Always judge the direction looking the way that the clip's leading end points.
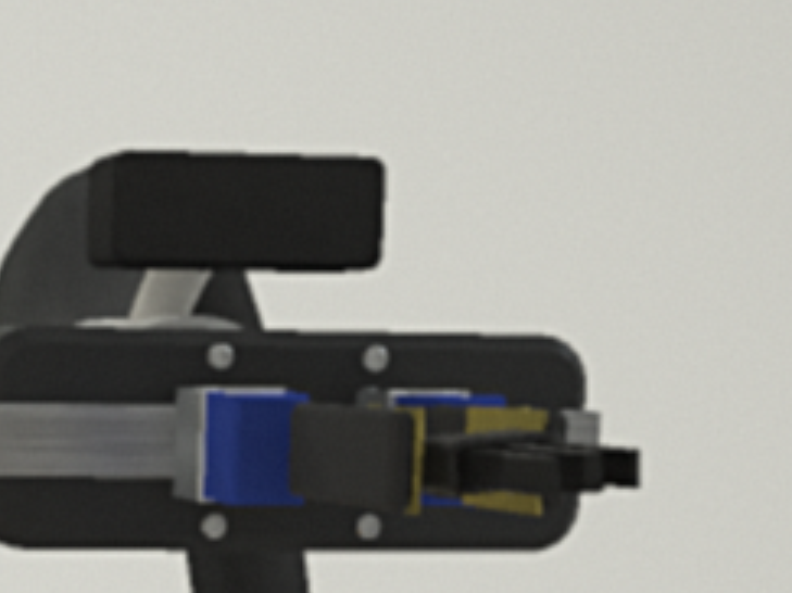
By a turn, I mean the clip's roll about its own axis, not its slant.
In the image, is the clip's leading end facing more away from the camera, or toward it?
toward
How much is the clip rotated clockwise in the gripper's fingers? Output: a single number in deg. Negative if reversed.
+6
